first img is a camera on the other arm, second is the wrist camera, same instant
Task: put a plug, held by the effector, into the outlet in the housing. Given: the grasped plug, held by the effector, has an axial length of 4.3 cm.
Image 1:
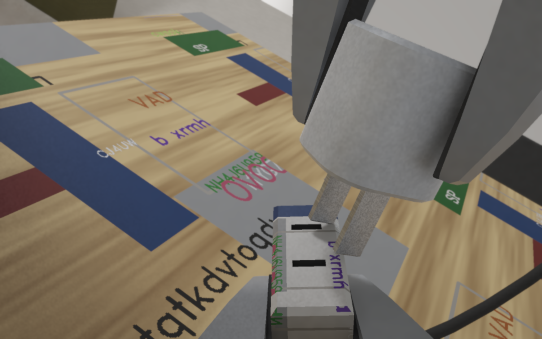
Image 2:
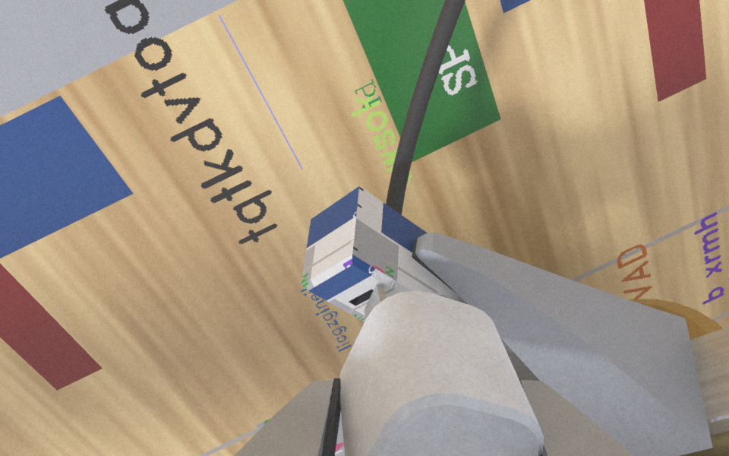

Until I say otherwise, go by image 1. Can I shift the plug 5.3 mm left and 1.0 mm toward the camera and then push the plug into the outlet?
No. Tilt the plug's rear end 22° left and 11° toward the camera, pivoting on its tip. Roll it 20° clockwise, as seen from its rear end. Then make that move, and guide it straight in.

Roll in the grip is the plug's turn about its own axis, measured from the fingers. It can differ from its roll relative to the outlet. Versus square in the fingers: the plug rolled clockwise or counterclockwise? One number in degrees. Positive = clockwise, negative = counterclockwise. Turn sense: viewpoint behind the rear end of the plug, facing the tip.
25
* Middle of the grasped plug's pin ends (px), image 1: (332, 237)
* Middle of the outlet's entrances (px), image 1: (307, 244)
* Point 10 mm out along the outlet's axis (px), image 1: (307, 206)
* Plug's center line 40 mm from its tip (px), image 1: (415, 63)
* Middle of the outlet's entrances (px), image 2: (386, 310)
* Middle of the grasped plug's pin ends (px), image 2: (403, 305)
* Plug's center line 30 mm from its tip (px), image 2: (430, 412)
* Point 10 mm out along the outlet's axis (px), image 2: (383, 354)
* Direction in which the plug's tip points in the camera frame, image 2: [-0.09, -0.46, 0.88]
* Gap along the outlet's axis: 1.4 mm
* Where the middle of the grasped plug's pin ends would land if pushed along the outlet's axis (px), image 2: (403, 300)
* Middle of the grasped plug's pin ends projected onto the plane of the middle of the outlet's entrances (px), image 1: (332, 242)

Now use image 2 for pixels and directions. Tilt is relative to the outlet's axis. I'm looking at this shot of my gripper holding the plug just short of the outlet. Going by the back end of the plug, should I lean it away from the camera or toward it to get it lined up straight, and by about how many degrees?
Away from the camera, 23°

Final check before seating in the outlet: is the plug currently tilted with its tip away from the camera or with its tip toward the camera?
It is tilted with its tip 23° away from the camera.
